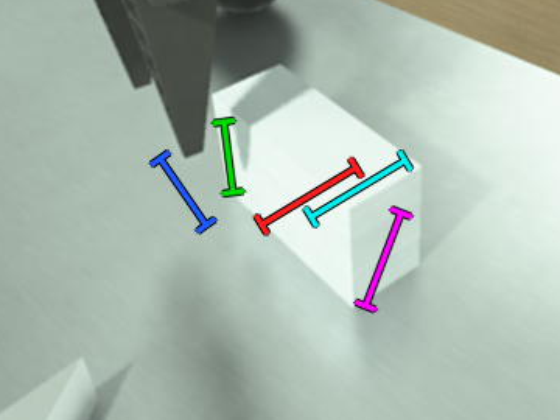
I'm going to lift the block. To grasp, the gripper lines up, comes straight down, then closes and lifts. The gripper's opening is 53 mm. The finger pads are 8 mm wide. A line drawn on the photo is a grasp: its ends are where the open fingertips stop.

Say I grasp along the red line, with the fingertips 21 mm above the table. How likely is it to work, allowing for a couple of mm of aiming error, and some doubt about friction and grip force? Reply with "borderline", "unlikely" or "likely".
likely
